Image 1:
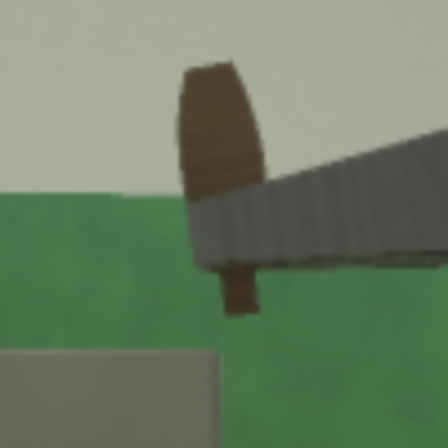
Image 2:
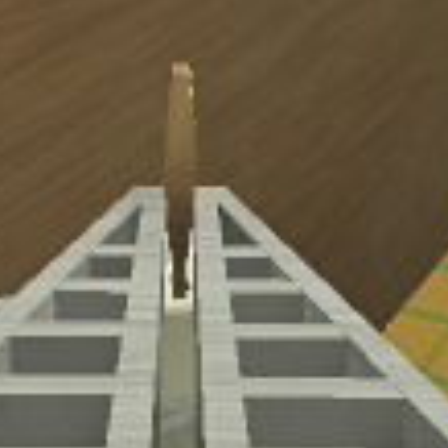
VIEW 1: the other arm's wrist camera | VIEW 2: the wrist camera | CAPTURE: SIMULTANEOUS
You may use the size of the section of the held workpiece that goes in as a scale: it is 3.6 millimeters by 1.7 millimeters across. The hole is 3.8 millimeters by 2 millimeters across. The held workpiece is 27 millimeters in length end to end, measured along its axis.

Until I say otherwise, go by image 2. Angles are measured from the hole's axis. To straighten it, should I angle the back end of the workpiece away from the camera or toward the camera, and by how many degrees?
Toward the camera, 7.0 degrees
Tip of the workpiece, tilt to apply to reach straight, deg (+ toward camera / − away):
-7.0°
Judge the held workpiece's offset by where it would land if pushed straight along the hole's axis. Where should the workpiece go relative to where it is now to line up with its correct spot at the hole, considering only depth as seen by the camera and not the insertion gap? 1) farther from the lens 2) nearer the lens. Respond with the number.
1
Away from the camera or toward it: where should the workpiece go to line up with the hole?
Away from it
